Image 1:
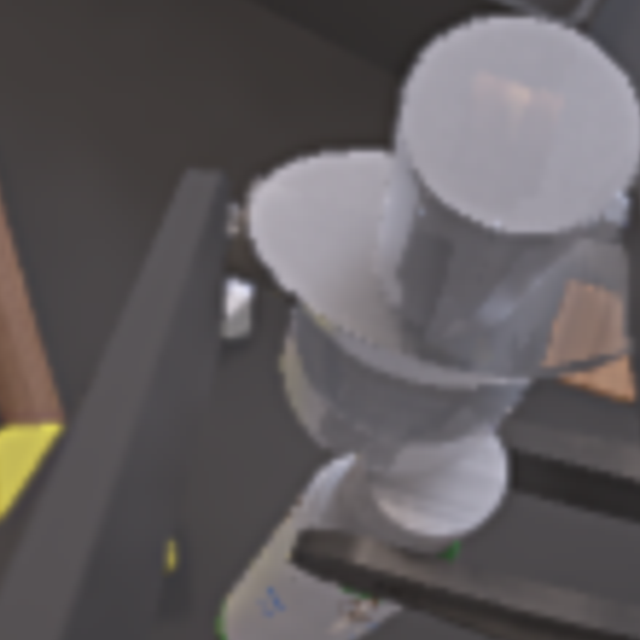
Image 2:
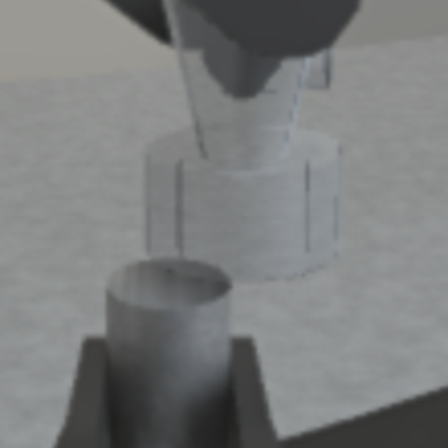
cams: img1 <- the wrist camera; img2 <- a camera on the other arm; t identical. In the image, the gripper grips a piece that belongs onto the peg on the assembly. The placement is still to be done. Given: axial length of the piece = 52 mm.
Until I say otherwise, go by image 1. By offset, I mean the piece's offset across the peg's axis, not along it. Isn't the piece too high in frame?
Yes

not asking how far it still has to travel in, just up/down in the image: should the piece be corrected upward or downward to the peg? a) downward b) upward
a

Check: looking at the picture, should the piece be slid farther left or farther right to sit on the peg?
Farther right

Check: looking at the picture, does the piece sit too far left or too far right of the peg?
Too far left

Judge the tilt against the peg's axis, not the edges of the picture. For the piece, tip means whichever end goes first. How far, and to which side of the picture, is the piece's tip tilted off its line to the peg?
3° to the right

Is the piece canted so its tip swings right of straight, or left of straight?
Right
